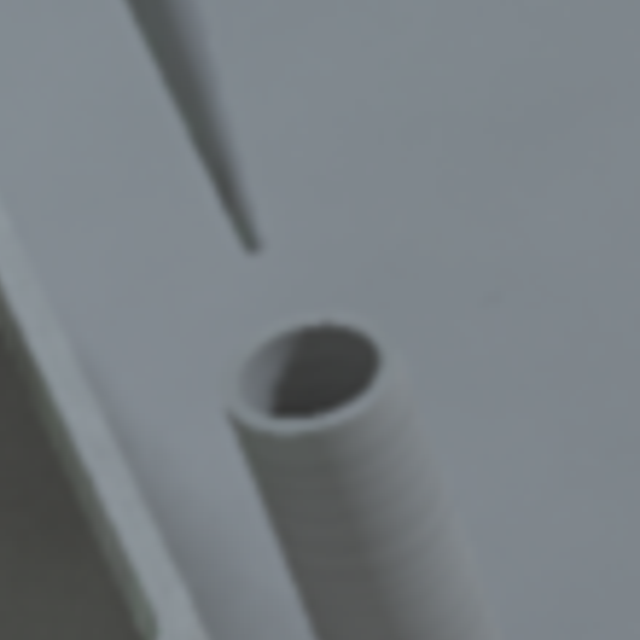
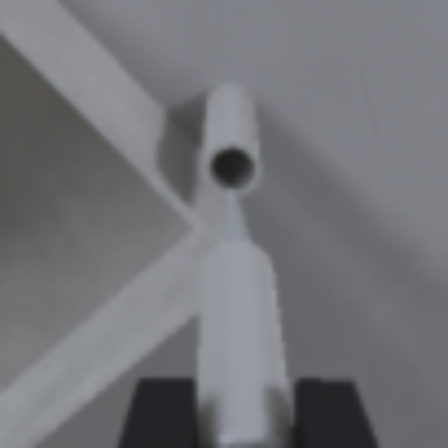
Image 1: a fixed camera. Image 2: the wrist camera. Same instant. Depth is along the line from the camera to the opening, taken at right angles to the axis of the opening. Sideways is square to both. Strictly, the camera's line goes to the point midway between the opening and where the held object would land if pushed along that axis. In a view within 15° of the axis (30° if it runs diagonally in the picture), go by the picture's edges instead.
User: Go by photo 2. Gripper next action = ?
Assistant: It's lined up and straight, so guide it straight in.
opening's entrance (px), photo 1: (309, 371)
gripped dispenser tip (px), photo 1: (254, 246)
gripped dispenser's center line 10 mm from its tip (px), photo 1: (213, 135)
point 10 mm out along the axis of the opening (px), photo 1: (269, 265)
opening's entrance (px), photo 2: (232, 169)
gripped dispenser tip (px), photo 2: (232, 191)
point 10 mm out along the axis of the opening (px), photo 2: (232, 184)
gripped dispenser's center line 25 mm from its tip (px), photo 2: (234, 234)
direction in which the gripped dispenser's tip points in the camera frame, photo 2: [-0.01, -0.53, 0.85]
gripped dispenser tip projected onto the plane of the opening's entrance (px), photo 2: (231, 173)
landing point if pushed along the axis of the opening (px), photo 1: (304, 379)
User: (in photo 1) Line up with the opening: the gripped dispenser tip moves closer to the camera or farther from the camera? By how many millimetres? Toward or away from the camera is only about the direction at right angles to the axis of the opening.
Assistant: 1 mm farther
